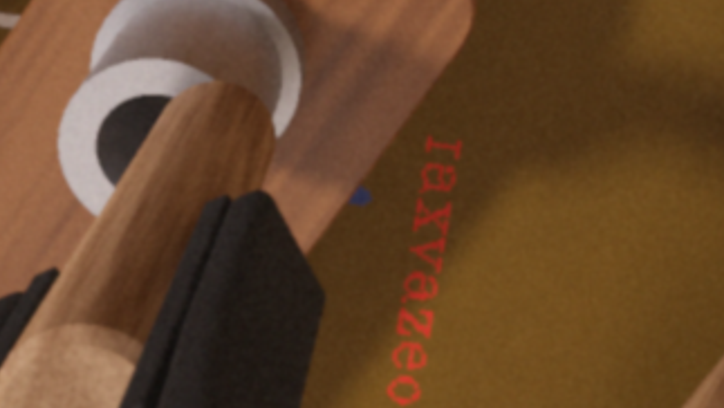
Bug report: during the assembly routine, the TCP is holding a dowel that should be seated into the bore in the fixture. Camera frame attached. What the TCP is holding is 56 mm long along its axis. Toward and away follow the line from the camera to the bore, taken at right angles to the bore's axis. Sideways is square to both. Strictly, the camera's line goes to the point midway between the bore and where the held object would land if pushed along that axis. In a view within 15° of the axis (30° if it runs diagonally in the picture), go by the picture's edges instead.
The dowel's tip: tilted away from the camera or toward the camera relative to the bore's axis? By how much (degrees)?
7 deg away
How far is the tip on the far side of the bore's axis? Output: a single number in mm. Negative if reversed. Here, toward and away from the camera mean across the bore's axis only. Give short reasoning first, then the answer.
Tip at (218, 135), bore at (156, 149)
Gap along the axis ≈ 0.8 mm
Pushed straight in, it lands at (220, 131)
Its miss has a component of 42.8 px toward the camera
Scale that way ≈ 8.8 px/mm
Offset = 42.8 / 8.8 = 4.9 mm
Answer: -4.9
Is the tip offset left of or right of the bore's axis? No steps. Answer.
right
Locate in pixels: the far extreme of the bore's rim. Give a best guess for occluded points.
(132, 199)
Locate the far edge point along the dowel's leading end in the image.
(197, 178)
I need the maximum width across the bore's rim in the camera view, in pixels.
123
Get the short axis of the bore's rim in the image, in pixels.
110
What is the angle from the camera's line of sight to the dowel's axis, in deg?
21
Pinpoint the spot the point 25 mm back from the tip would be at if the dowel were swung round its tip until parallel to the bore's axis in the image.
(159, 265)
